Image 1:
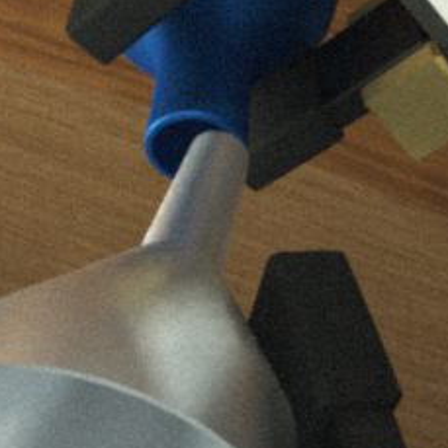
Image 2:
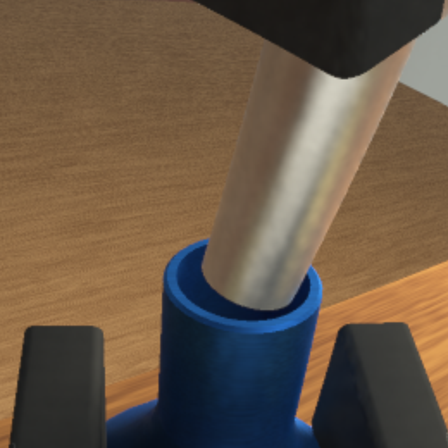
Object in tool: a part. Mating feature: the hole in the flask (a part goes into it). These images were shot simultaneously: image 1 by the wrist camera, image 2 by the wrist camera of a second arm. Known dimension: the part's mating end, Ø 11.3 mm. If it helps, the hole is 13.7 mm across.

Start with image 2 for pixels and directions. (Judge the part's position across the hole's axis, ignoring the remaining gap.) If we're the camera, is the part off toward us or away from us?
toward us
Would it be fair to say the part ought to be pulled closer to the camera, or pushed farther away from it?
pushed
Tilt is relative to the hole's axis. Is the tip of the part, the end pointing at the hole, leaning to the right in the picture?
No
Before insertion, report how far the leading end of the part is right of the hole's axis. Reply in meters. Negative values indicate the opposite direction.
+0.0005
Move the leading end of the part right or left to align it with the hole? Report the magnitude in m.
left, 0.0005 m
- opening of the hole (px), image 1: (194, 151)
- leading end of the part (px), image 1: (219, 156)
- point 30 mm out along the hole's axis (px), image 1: (171, 311)
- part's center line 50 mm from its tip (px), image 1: (118, 422)
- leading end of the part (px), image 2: (248, 277)
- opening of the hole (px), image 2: (243, 277)
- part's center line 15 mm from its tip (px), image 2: (303, 134)
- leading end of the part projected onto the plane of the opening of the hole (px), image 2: (244, 308)
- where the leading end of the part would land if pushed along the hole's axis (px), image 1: (221, 139)
